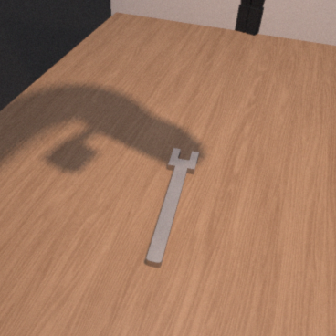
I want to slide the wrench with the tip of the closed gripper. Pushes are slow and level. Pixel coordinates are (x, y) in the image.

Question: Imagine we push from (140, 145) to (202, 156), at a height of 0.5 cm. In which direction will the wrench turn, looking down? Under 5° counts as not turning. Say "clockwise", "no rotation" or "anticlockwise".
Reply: clockwise
